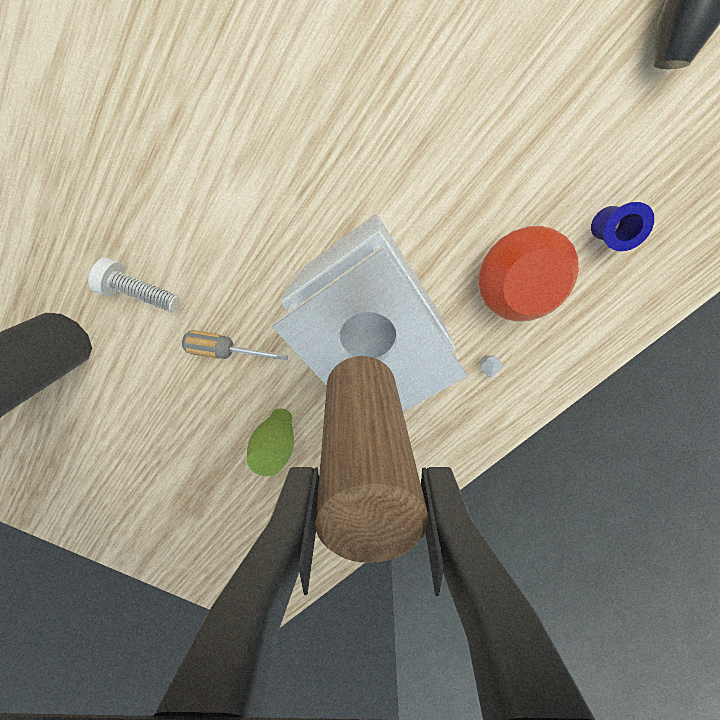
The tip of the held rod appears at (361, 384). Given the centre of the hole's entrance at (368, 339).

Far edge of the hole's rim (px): (368, 363)
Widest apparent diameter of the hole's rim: 58 px
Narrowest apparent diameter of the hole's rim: 51 px
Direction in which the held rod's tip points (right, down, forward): [-0.04, -0.46, 0.89]
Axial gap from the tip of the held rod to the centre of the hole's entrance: 38.8 mm
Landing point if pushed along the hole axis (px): (360, 344)
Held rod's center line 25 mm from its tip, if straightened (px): (361, 420)
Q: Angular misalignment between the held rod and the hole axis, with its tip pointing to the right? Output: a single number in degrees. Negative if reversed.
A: -2
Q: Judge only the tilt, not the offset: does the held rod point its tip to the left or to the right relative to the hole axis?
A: Left
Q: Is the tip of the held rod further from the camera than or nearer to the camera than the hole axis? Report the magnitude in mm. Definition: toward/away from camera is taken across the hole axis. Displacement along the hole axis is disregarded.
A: Further, 2.9 mm
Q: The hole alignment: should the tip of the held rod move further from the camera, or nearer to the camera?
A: Nearer
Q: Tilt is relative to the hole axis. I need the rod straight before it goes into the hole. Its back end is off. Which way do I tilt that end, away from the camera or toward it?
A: Away from the camera.
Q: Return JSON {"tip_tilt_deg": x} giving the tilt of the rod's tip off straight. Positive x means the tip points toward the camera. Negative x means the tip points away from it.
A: {"tip_tilt_deg": -3}
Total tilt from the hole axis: 4 degrees
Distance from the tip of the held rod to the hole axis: 5.3 mm
